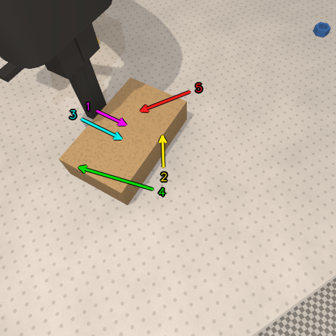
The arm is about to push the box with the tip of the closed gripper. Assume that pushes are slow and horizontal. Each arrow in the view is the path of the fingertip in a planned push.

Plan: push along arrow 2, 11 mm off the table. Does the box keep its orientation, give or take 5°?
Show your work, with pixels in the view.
The push goes from (163, 166) to (162, 136).
In the view, it goes mostly up.
The center of mass is at (129, 137).
The push's line passes right of the center of mass.
Pushing up, right of the center of mass, turns it counterclockwise.
Answer: No
